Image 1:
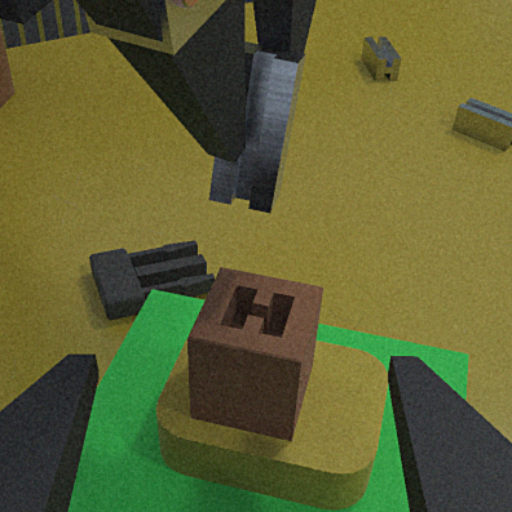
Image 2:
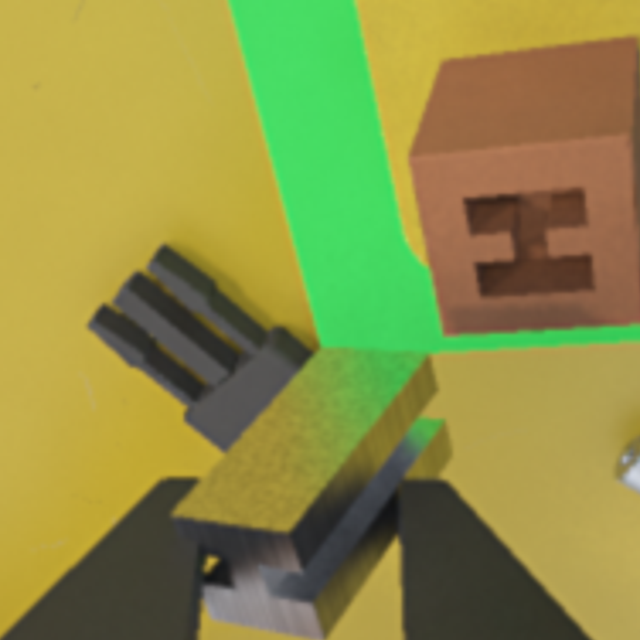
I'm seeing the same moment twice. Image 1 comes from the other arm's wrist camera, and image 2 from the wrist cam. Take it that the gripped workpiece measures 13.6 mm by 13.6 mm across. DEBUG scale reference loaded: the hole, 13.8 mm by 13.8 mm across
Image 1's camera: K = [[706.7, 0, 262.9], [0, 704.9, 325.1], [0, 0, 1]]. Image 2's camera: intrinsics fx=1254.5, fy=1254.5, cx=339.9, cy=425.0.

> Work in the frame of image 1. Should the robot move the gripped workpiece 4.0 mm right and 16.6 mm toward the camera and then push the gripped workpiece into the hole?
Not yet. Tilt the gripped workpiece's back end 7° left and 14° toward the camera, pivoting on its tip. Roll it 3° clockwise, as seen from its back end. Then make that move, and push it straight in.
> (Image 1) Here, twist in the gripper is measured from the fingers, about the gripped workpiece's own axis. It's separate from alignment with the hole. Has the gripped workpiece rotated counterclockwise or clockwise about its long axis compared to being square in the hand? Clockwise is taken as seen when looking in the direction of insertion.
counterclockwise
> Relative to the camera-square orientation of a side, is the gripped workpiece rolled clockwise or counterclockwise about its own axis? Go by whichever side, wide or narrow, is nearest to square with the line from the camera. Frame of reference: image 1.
clockwise
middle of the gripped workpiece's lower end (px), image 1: (245, 196)
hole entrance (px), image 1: (258, 310)
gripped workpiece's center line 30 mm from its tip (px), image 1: (268, 56)
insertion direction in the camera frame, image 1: [-0.04, 0.72, 0.70]
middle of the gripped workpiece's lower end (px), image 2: (388, 400)
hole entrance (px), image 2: (529, 244)
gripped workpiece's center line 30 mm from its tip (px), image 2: (252, 572)
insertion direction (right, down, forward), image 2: [0.20, -0.63, 0.75]
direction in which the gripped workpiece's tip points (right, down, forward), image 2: [0.46, -0.57, 0.68]
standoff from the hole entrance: 18.8 mm
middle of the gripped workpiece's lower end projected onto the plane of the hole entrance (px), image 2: (414, 308)
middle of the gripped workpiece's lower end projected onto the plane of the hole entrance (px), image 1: (243, 262)
